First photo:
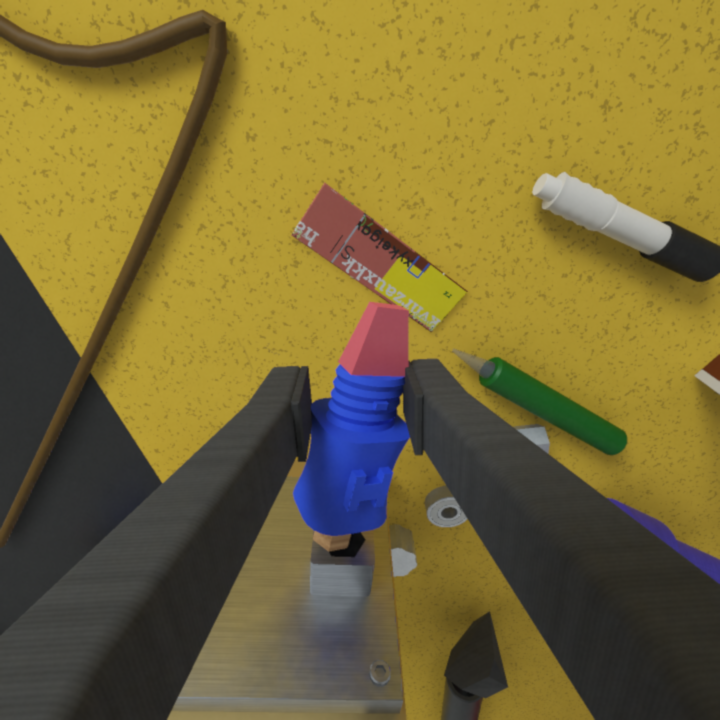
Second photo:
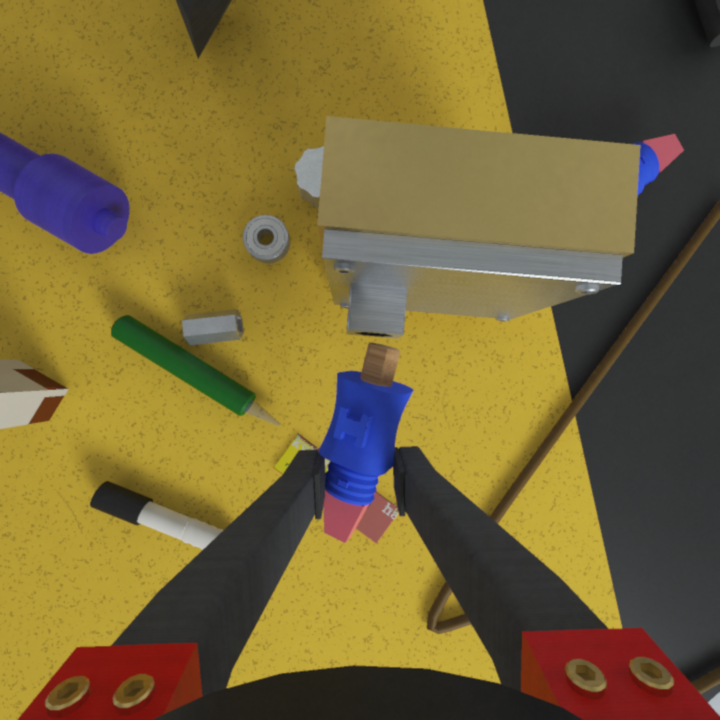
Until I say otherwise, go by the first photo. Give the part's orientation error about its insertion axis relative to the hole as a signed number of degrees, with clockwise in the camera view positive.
-23°
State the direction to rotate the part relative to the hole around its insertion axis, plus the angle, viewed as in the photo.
clockwise, 23°
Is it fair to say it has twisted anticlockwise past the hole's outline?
Yes
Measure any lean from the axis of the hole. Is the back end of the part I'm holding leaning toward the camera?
No.
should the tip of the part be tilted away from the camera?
yes
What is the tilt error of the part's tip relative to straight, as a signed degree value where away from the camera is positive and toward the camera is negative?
-11°
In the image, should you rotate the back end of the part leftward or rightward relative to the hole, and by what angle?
Leftward, 8°
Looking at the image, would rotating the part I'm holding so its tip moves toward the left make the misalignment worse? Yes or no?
Yes
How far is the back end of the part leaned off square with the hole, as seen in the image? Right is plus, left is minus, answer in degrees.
8°
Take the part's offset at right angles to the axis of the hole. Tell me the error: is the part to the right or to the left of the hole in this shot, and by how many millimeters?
To the left, 4 millimeters
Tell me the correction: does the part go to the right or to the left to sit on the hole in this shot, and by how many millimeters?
To the right, 4 millimeters
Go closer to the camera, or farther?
Farther.
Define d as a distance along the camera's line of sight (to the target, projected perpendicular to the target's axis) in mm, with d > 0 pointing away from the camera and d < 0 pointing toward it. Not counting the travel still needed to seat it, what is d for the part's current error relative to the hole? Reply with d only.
-2
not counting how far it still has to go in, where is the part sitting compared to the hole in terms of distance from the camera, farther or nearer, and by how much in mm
nearer, 2 mm
